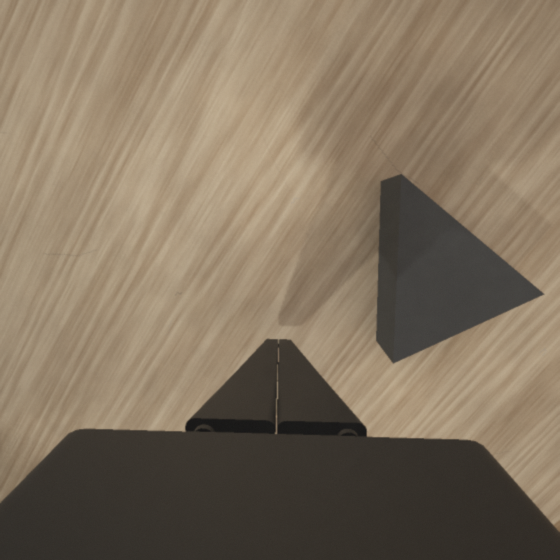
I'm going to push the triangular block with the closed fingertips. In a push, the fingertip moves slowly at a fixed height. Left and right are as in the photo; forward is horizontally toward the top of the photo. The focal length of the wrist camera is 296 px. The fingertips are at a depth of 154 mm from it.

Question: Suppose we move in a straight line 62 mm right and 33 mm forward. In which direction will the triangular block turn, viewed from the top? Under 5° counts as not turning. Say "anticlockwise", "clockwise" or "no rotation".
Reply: no rotation
